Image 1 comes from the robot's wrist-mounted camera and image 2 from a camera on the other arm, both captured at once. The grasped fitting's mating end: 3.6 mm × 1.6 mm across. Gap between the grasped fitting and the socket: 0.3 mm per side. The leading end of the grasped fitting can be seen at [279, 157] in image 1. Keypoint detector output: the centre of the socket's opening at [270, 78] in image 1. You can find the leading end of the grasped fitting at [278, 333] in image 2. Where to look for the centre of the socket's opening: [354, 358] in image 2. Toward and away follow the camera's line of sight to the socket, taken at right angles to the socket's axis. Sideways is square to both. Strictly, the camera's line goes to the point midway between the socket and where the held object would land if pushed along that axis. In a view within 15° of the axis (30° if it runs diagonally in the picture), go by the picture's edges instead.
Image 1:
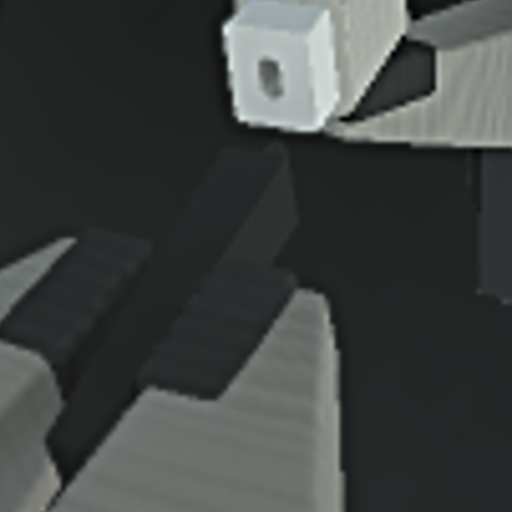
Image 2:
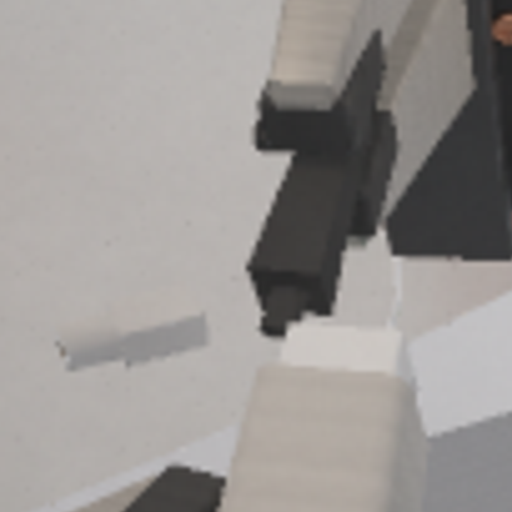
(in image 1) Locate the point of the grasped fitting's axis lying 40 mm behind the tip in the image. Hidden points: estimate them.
[84, 463]
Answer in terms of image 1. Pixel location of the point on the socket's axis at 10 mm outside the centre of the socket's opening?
[224, 132]
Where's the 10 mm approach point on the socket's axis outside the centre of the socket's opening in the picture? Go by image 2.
[372, 275]
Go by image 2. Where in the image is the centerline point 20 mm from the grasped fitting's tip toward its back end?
[324, 178]
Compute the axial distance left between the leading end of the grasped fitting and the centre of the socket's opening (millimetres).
1.7 mm
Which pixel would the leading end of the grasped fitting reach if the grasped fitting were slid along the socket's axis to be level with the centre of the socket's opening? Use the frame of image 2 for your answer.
[274, 347]
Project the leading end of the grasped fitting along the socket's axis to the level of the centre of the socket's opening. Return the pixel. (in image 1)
[285, 148]
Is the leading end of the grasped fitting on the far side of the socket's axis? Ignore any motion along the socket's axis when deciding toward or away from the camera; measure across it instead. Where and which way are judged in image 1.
yes
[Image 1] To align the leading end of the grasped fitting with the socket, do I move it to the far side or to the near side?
near side
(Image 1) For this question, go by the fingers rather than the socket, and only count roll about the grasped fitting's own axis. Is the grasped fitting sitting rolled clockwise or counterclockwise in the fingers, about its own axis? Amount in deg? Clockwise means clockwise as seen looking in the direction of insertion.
Hard to tell from this view: probably between 8° clockwise and 29° counterclockwise. I'd look again from closer, or from another side.
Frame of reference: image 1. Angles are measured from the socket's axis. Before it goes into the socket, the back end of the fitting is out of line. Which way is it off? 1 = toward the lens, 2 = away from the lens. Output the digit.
1
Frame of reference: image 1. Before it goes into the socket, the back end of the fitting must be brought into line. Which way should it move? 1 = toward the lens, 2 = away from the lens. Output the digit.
2
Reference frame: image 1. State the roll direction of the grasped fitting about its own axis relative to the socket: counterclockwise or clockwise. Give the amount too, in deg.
Unclear from this view: somewhere between 20° clockwise and 18° counterclockwise. A closer look or another angle would help.
